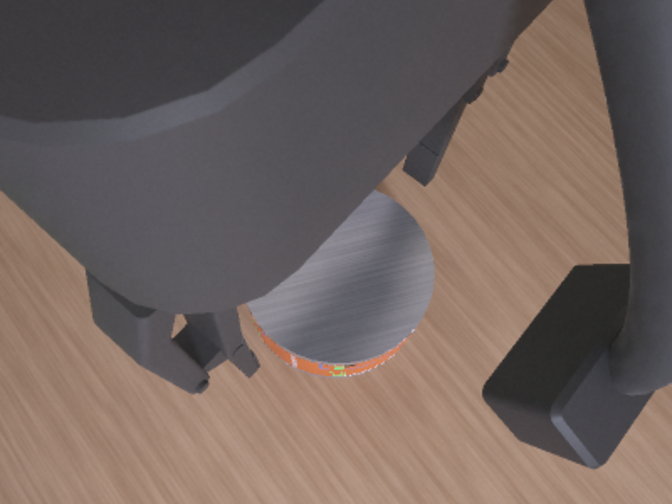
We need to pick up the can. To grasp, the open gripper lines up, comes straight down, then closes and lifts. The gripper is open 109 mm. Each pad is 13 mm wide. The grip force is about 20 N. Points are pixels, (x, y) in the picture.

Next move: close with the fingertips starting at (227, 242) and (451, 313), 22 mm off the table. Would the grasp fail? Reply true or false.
false
